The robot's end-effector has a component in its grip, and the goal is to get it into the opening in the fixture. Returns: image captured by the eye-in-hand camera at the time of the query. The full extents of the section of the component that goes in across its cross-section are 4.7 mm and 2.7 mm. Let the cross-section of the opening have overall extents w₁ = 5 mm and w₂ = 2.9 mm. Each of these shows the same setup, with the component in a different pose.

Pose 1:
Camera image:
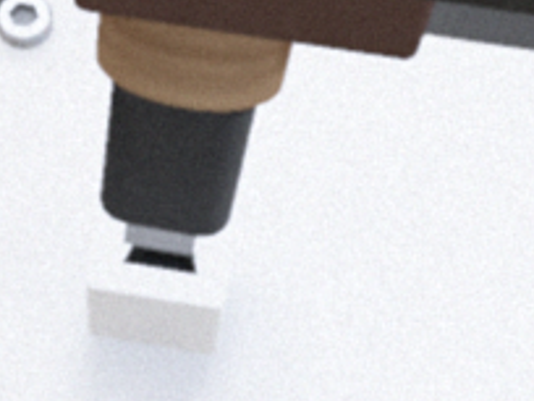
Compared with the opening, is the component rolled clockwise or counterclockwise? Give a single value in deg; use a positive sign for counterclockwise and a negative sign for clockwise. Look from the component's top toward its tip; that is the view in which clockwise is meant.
0

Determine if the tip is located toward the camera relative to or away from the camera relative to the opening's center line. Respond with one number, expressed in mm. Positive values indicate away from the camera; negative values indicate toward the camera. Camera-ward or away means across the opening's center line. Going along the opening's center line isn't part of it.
-3.8

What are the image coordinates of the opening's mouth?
[163, 248]

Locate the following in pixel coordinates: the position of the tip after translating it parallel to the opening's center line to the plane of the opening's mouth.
[156, 295]

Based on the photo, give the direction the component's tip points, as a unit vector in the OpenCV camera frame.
[-0.06, 0.46, 0.89]

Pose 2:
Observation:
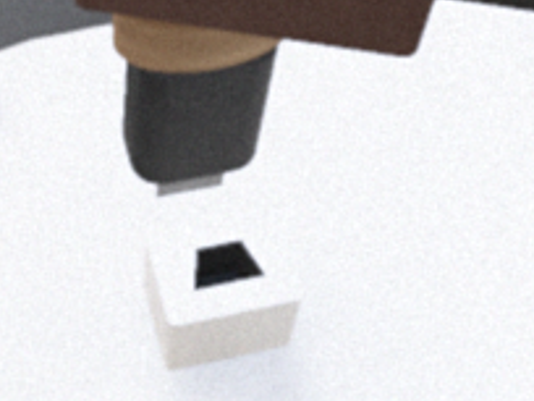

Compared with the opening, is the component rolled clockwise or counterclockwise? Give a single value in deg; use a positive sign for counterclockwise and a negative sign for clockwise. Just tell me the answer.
-1

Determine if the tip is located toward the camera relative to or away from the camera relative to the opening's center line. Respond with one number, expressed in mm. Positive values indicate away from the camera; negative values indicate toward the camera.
1.0

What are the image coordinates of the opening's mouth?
[224, 263]

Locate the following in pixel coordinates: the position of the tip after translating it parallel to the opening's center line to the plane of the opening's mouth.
[178, 245]

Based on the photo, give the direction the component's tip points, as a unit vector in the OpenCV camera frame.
[-0.02, 0.37, 0.93]

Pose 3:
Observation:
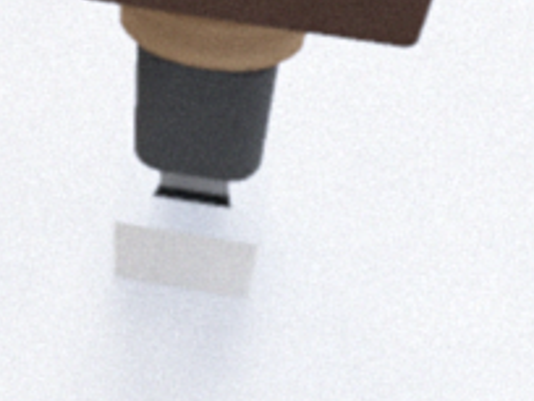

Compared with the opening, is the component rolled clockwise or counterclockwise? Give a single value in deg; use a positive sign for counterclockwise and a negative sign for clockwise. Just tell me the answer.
0

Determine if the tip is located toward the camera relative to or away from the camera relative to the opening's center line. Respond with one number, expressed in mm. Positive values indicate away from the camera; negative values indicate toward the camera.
0.0

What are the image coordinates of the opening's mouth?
[195, 181]

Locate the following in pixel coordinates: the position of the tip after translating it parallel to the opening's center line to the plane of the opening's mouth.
[195, 181]

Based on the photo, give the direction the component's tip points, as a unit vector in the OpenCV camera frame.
[0.00, 0.37, 0.93]

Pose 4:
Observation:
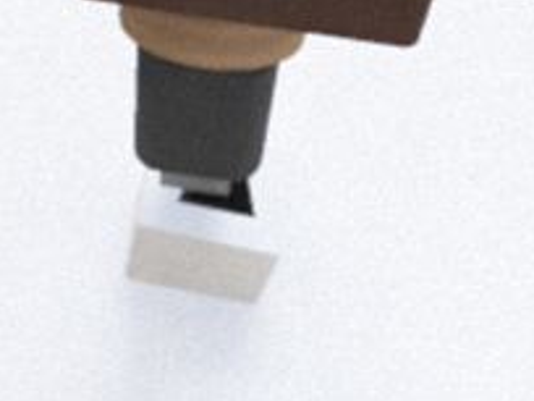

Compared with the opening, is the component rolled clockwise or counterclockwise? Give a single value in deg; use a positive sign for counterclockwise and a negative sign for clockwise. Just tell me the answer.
1

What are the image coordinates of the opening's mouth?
[219, 188]

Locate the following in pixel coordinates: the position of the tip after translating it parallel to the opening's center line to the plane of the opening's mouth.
[193, 181]

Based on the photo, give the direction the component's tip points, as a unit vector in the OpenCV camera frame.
[0.00, 0.37, 0.93]

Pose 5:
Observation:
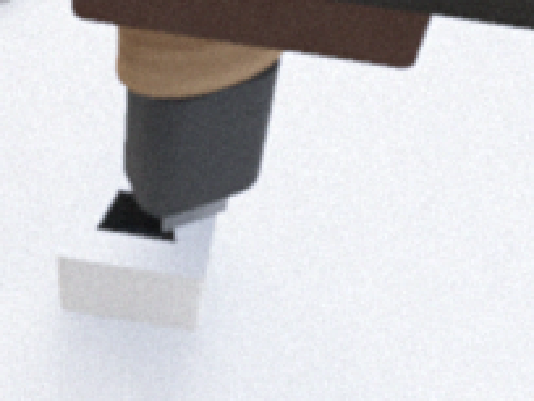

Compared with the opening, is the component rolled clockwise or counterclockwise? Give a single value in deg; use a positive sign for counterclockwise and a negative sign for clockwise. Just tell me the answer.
32

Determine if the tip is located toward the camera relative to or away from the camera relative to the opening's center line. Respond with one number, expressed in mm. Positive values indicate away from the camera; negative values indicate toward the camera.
0.7

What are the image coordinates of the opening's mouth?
[139, 214]

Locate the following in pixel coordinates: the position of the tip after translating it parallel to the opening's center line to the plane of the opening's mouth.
[186, 208]

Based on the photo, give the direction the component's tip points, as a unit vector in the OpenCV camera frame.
[-0.01, 0.42, 0.91]

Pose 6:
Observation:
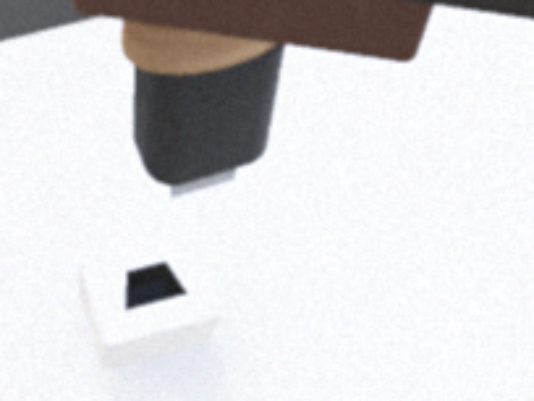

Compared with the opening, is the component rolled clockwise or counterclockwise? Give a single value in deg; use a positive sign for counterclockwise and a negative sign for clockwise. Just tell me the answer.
2

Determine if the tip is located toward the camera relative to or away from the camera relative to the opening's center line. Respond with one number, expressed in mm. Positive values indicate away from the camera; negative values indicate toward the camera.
1.0

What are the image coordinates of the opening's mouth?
[151, 284]

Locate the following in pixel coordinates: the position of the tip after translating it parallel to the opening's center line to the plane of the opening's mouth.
[171, 276]

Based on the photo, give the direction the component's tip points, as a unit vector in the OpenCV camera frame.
[0.00, 0.37, 0.93]

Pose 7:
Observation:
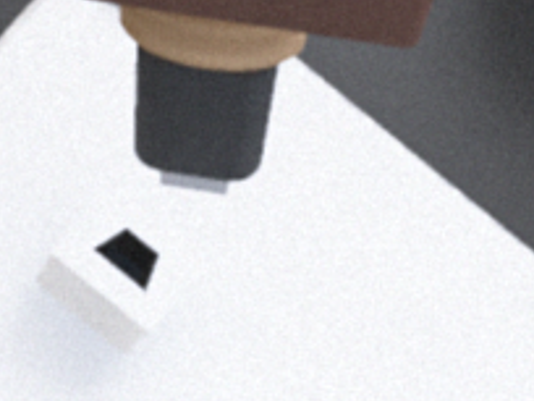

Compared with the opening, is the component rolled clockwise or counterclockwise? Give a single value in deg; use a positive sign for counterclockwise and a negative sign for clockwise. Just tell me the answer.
26

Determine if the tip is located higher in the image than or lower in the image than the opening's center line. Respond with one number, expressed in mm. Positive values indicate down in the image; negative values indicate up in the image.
0.1

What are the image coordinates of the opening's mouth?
[131, 255]

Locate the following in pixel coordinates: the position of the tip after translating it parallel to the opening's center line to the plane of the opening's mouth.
[130, 256]

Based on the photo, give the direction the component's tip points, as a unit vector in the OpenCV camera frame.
[0.00, 0.37, 0.93]
